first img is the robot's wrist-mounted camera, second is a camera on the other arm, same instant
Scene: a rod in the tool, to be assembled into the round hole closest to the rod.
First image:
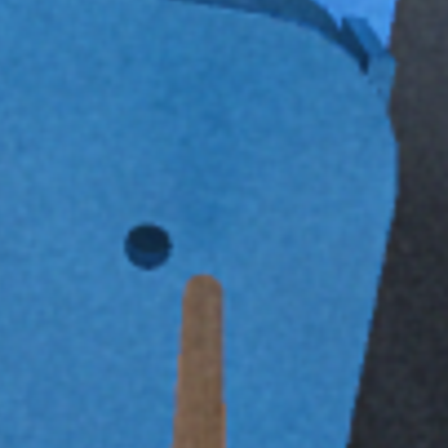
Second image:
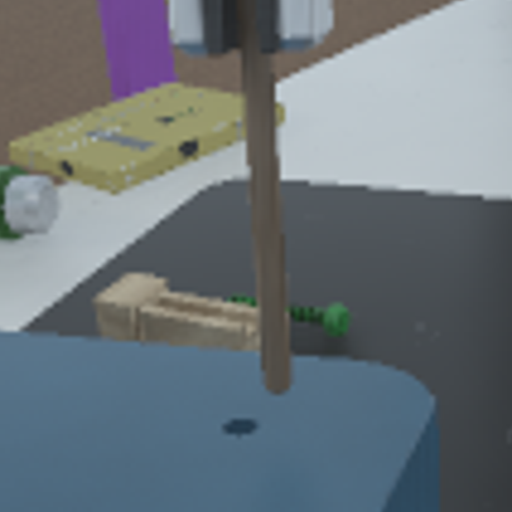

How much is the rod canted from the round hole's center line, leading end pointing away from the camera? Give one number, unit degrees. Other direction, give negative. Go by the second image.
0

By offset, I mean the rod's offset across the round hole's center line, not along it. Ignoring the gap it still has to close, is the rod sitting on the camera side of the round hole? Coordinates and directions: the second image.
Yes
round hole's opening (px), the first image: [147, 246]
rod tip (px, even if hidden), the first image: [203, 286]
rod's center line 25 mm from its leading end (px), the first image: [199, 420]
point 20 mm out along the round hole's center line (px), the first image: [133, 334]
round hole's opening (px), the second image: [240, 427]
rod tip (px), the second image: [278, 393]
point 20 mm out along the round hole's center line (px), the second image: [230, 299]
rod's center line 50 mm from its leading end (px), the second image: [255, 39]
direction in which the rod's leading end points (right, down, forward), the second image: [0.06, 0.95, 0.32]
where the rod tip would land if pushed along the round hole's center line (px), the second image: [281, 432]
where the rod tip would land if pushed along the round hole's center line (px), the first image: [204, 260]

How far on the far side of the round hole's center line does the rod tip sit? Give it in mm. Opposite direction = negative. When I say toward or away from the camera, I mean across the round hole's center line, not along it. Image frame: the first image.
1

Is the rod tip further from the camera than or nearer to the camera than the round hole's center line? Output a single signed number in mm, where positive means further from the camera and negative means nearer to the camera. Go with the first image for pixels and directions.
1

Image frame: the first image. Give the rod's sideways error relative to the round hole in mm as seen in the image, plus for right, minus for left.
+7 mm

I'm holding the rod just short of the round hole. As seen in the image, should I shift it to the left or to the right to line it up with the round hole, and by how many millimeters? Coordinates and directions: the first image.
To the left, 7 mm
